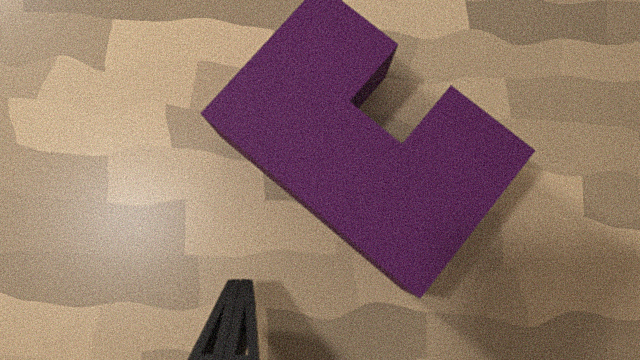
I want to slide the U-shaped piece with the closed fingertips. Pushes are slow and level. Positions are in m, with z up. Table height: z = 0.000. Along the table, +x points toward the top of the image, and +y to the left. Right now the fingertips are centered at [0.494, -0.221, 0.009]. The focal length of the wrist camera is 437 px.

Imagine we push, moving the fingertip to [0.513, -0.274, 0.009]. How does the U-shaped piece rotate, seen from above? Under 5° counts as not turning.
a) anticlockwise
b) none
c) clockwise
a

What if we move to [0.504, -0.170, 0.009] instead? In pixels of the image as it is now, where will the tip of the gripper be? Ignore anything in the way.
[55, 258]
